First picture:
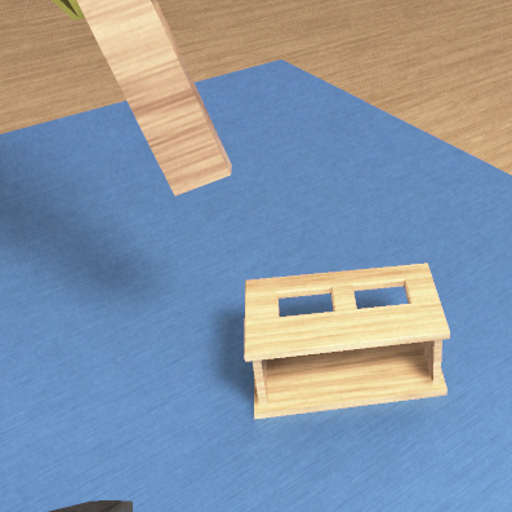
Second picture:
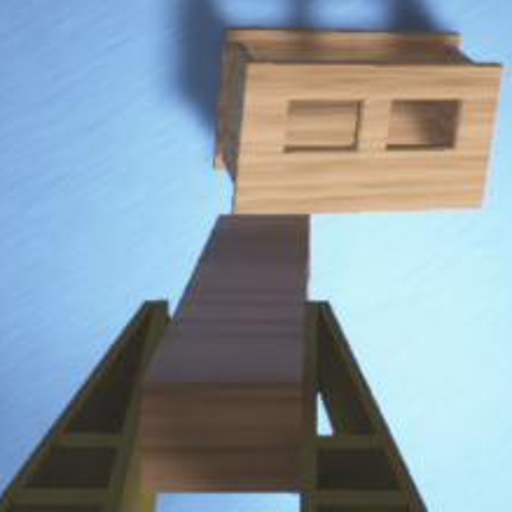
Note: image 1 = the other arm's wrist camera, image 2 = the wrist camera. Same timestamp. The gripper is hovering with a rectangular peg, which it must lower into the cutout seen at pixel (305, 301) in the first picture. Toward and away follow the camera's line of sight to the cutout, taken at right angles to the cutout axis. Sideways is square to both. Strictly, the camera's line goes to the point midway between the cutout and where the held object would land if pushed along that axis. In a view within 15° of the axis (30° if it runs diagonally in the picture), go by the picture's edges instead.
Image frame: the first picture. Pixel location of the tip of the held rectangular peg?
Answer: (204, 180)
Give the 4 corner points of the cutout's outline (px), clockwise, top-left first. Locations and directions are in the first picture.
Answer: (277, 292), (330, 286), (333, 310), (278, 315)
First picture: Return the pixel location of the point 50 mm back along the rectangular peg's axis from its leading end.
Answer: (130, 26)
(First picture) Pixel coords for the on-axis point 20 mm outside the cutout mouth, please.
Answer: (301, 258)
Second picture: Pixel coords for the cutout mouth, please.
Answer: (323, 124)
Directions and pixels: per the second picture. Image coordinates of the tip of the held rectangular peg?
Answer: (264, 245)
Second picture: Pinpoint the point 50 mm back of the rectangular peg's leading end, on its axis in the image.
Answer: (244, 336)
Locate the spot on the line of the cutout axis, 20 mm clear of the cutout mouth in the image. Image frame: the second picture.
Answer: (346, 156)
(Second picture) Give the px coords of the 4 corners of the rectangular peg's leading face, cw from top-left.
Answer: (218, 213), (310, 214), (310, 277), (218, 277)
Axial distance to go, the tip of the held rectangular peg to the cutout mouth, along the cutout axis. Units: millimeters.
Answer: 56.0 mm
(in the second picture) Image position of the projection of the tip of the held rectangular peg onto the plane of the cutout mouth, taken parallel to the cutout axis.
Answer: (217, 136)
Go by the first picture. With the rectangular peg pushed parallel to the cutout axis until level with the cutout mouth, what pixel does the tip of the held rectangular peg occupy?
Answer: (228, 313)
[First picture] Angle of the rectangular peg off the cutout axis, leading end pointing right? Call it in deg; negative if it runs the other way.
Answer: 16
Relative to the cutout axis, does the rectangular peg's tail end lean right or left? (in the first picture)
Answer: left
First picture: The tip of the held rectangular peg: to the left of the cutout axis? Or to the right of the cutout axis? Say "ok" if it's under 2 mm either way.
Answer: left
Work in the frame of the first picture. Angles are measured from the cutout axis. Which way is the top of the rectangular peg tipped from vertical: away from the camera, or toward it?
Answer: away
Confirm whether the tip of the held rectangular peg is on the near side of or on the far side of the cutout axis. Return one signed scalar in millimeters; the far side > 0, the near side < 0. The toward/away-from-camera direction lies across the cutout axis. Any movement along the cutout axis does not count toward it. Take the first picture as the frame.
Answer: -1.0
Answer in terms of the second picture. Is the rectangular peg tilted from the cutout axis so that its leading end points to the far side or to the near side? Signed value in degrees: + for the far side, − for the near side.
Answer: 21
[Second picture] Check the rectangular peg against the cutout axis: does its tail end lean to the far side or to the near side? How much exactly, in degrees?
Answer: near side, 21°
